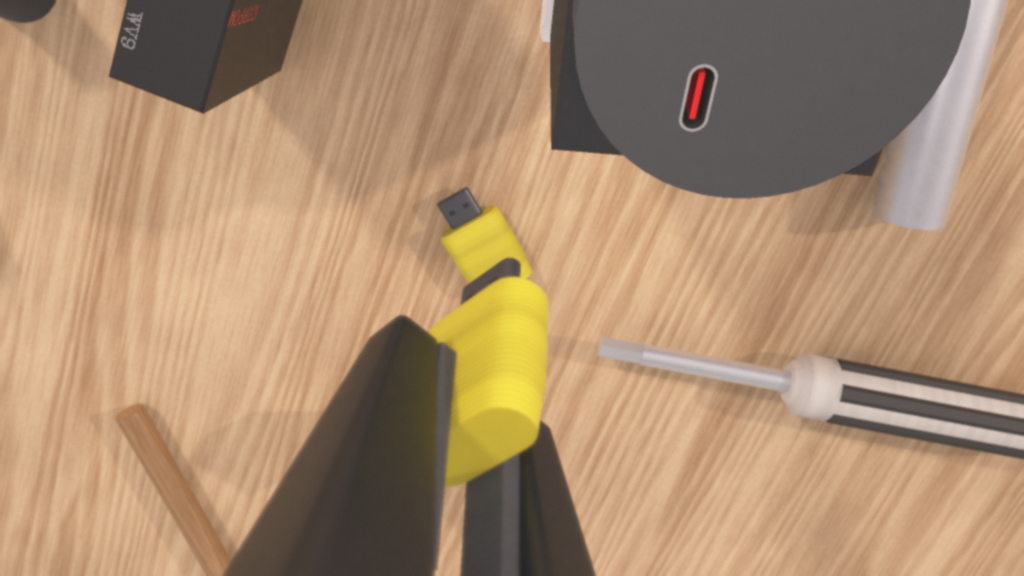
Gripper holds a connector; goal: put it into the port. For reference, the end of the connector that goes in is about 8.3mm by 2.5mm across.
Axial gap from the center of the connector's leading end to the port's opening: 27.6 mm

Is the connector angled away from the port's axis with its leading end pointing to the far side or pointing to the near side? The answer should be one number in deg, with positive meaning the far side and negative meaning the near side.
-1
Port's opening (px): (698, 98)
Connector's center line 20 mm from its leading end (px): (476, 409)
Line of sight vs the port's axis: 28°
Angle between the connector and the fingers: 3°

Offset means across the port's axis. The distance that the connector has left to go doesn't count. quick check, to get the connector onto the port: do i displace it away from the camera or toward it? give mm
toward the camera, 5.2 mm
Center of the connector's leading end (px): (491, 277)
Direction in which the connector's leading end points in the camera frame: [0.05, -0.63, 0.78]
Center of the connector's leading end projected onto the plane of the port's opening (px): (501, 155)

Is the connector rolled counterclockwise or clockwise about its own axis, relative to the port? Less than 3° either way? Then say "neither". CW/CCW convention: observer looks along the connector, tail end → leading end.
Clockwise

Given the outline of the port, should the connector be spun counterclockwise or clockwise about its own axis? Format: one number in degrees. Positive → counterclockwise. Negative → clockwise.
+43

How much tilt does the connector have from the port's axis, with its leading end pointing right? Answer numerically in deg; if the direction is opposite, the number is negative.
+1
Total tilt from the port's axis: 2°
